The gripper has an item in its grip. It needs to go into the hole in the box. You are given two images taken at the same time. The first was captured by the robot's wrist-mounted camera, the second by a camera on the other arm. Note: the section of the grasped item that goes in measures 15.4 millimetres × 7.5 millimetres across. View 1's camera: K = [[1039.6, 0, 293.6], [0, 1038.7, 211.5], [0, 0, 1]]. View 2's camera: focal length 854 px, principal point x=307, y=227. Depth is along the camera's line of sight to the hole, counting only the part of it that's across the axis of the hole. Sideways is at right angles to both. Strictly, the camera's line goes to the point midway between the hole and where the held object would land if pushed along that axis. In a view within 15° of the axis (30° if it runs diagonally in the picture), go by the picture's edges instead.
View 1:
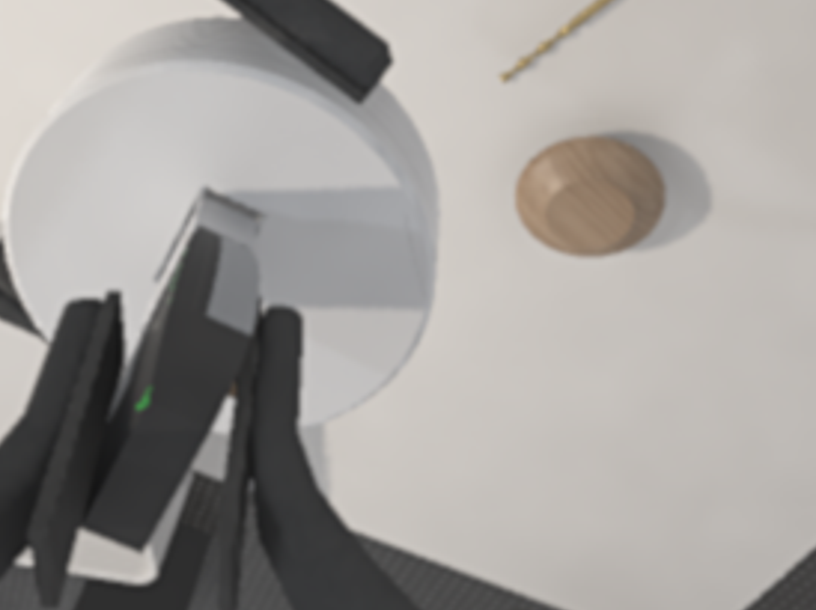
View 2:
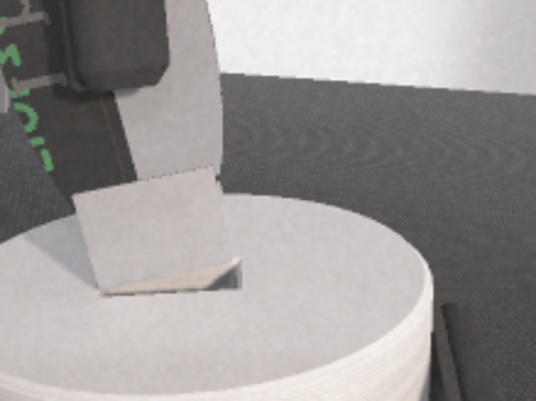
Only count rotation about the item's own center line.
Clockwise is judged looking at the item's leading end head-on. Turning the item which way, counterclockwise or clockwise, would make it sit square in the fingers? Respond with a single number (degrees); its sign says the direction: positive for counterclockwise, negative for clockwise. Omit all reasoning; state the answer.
-25
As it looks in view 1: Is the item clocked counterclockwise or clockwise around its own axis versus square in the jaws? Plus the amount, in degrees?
Clockwise, 25°
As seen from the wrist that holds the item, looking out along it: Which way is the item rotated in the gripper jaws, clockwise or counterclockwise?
Clockwise
